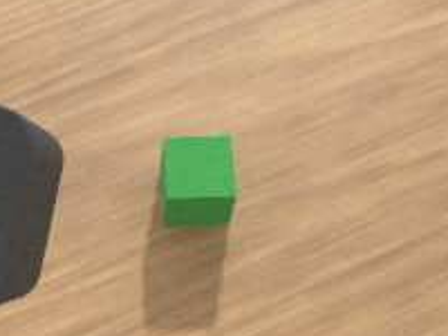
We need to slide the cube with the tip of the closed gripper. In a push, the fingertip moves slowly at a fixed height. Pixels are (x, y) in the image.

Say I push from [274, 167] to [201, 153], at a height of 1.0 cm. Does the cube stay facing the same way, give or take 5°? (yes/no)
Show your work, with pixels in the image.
In the image, it goes mostly left.
The center of mass is at [196, 182].
The push's line passes above the center of mass.
Pushing left, above the center of mass, turns it counterclockwise.
Answer: no
